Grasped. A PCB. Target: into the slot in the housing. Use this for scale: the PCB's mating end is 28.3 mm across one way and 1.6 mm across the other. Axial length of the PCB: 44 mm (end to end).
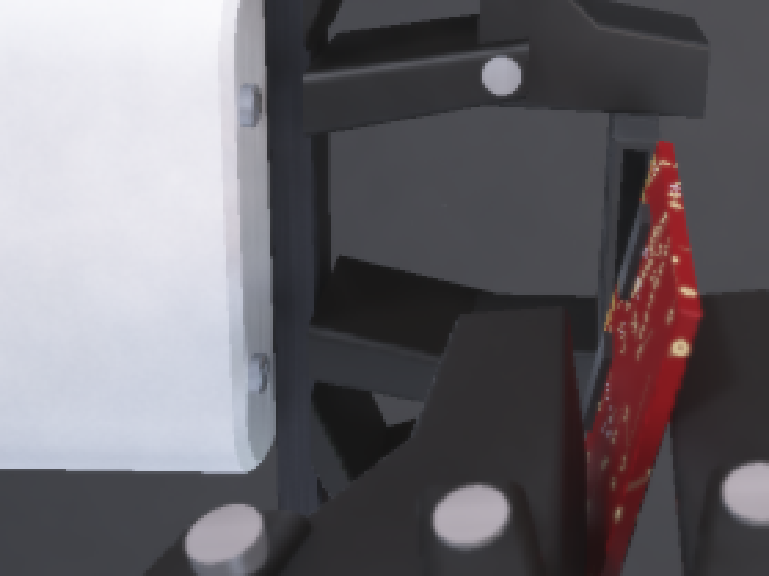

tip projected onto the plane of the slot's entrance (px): [628, 230]

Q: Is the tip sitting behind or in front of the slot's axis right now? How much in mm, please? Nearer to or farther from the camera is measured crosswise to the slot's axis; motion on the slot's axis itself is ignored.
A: in front, 5 mm

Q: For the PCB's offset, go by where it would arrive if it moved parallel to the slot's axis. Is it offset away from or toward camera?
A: Toward
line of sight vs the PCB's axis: 21°
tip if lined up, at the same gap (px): [629, 305]

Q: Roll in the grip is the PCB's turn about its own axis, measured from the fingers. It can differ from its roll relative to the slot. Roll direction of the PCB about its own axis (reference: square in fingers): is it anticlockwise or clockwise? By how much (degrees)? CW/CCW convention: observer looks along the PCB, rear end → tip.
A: clockwise, 20°
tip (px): [630, 263]
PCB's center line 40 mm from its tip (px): [634, 462]

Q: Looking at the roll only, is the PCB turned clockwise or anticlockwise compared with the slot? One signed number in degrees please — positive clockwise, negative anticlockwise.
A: 11
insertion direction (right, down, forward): [-0.01, -0.30, 0.95]
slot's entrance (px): [627, 269]
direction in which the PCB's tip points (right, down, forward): [0.01, -0.25, 0.97]

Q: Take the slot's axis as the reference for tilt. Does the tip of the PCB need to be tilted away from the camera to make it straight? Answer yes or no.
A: no

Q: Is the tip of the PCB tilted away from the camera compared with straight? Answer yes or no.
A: yes
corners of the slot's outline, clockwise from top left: [623, 148], [650, 150], [632, 382], [606, 381]
